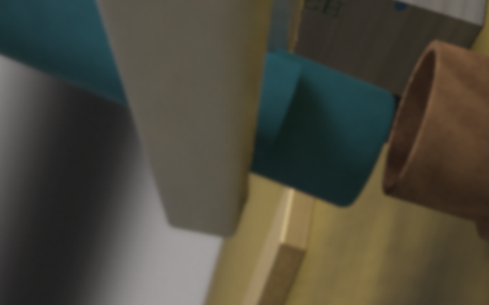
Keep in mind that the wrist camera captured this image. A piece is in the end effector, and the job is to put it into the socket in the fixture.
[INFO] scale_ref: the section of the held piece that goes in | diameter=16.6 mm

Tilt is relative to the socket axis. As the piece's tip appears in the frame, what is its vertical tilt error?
Tip tilted down

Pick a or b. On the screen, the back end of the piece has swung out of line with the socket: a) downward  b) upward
b

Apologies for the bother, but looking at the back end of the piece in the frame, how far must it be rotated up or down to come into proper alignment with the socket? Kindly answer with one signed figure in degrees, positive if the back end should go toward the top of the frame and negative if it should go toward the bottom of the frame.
-5°

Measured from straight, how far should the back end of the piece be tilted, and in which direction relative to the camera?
2°, away from the camera

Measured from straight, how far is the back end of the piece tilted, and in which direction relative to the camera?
2°, toward the camera

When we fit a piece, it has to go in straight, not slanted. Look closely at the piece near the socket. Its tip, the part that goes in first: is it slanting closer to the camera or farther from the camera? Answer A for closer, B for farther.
B

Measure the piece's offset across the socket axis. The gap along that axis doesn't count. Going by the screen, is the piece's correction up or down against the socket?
The correction is up on the screen.

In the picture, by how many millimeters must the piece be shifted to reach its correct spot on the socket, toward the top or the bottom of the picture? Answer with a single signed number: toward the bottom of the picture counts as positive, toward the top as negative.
-6 mm

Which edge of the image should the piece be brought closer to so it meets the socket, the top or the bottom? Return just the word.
top
